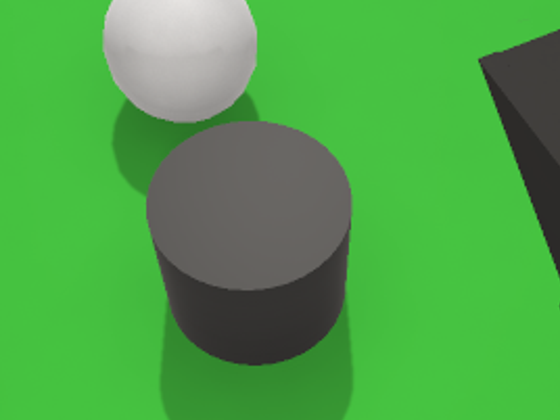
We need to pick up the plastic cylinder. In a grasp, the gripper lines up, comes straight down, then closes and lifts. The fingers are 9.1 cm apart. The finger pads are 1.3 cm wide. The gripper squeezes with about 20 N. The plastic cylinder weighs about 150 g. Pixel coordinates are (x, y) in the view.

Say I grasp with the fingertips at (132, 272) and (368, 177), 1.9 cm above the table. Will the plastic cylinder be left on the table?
No.
